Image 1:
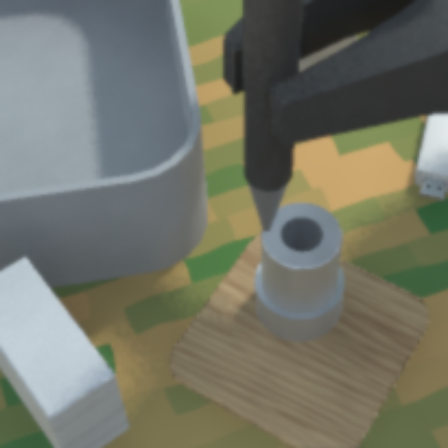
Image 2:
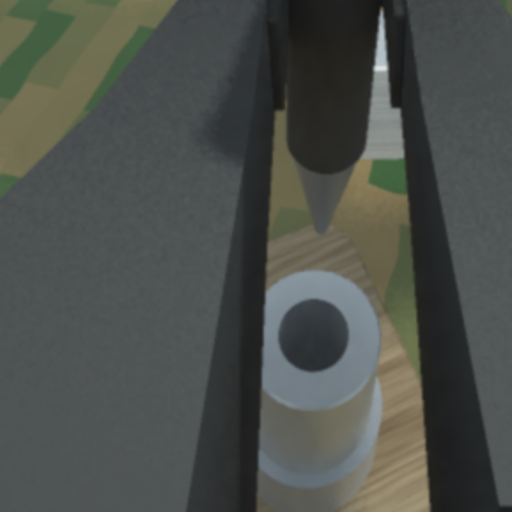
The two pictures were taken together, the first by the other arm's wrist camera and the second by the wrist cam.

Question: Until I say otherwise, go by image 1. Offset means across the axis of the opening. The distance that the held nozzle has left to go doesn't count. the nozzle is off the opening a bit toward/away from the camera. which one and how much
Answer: toward, 7 mm
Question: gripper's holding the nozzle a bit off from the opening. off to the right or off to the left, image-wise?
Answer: to the left
